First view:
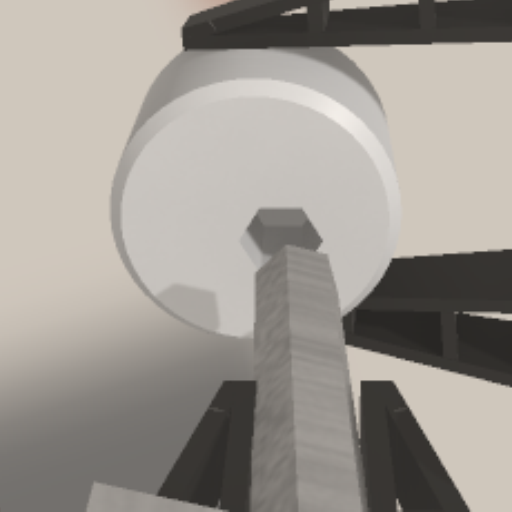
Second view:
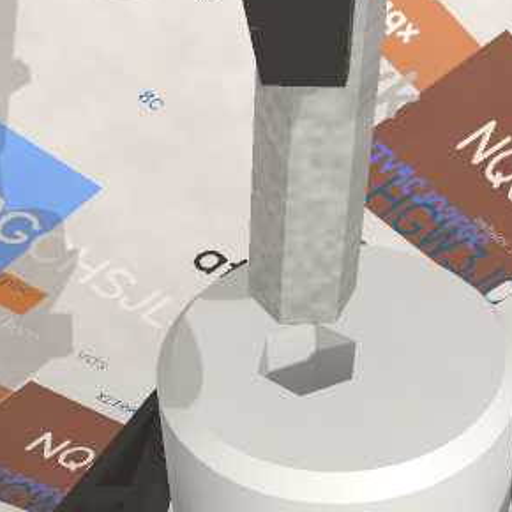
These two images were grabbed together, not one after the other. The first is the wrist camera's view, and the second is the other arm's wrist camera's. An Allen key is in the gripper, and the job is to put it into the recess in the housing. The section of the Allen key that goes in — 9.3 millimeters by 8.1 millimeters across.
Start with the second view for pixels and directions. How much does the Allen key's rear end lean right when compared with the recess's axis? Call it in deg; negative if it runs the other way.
5.0

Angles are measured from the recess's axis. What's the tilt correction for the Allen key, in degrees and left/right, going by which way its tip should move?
5.0° right

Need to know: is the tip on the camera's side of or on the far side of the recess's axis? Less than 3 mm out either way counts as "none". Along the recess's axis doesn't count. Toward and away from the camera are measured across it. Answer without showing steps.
none

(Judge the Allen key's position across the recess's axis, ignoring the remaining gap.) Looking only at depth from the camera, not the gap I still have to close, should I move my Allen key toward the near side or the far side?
Toward the far side.

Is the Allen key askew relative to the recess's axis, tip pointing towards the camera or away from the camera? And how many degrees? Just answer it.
away, 3.2 degrees

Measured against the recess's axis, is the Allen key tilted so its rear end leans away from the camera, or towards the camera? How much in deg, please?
towards, 3.2 degrees

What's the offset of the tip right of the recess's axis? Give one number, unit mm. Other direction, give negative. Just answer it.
0

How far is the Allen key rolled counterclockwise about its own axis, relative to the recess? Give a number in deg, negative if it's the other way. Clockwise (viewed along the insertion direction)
-15.9

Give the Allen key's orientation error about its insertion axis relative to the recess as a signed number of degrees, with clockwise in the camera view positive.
15.9°

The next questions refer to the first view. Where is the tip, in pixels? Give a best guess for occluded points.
(296,280)

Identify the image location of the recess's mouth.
(280,241)

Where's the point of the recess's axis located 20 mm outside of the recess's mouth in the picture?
(275,345)

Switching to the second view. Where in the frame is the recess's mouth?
(307,356)

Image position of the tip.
(301,295)

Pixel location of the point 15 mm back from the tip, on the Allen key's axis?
(313,144)

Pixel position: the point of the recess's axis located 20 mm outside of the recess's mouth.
(300,165)

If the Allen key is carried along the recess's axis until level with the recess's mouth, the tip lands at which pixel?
(304,371)

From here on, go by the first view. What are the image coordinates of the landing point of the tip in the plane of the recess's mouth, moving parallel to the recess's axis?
(297,241)
